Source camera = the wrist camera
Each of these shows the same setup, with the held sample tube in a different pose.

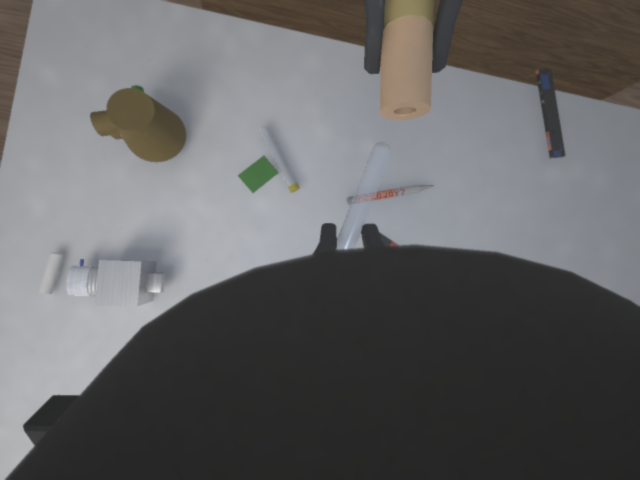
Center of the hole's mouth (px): x=404, y=111
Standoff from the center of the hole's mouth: 13.2 mm

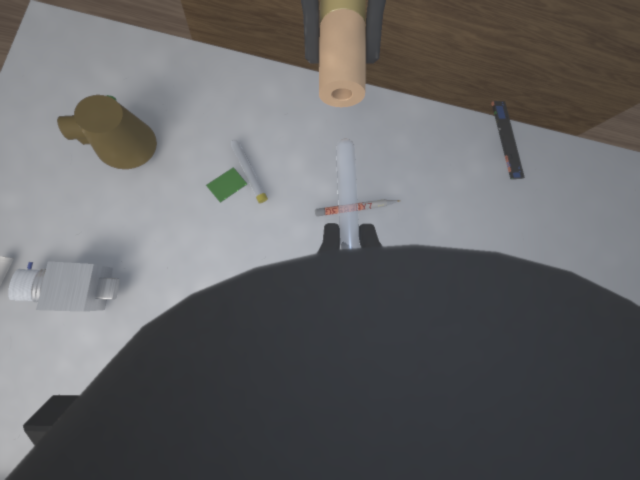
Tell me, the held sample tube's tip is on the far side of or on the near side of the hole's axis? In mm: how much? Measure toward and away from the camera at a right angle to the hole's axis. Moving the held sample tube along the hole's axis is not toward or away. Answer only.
0.9 mm to the near side
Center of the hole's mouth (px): x=341, y=94
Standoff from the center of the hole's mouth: 21.2 mm

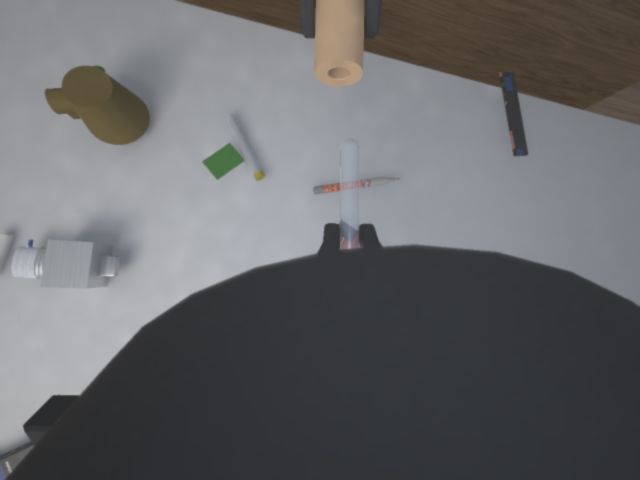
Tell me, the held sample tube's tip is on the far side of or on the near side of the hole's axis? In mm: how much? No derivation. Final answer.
2.4 mm to the far side
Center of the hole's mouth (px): x=338, y=73
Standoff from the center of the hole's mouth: 27.2 mm

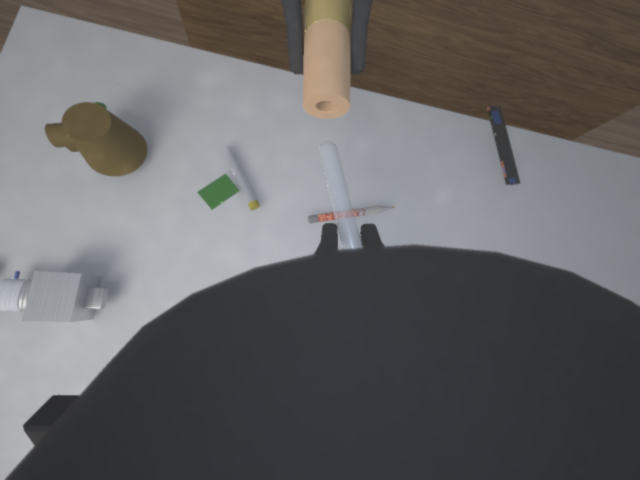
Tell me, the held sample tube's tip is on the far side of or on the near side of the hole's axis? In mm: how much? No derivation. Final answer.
1.6 mm to the far side
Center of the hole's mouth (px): x=326, y=106
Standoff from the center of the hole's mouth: 15.4 mm

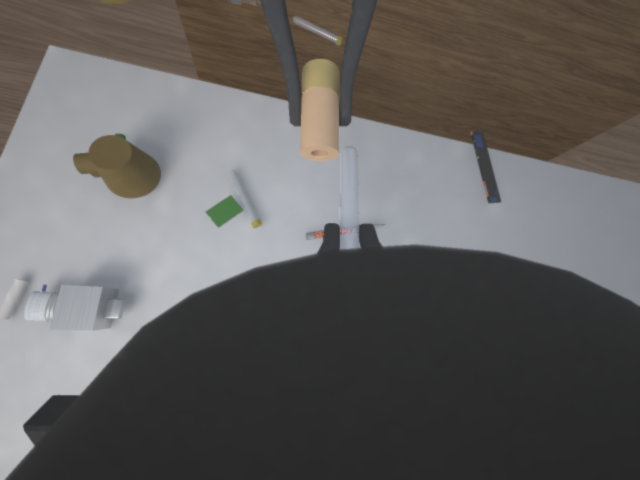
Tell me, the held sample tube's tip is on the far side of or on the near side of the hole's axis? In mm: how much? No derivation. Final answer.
19.2 mm to the near side
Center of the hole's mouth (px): x=319, y=153
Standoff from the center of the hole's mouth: 5.0 mm

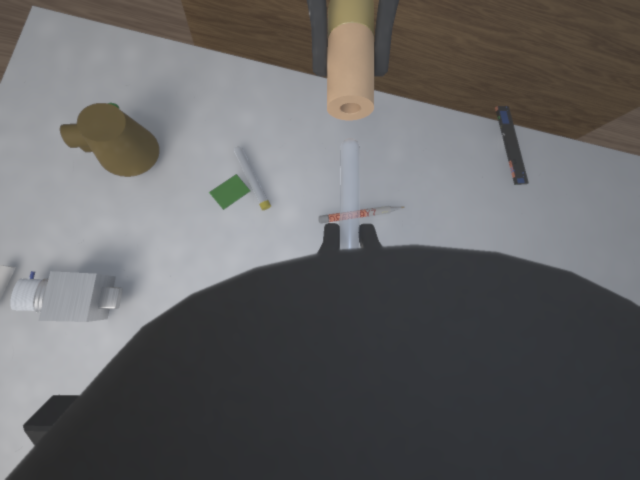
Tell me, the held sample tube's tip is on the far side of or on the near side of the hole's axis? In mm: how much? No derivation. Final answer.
0.0 mm
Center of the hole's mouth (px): x=350, y=108
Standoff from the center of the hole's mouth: 13.9 mm
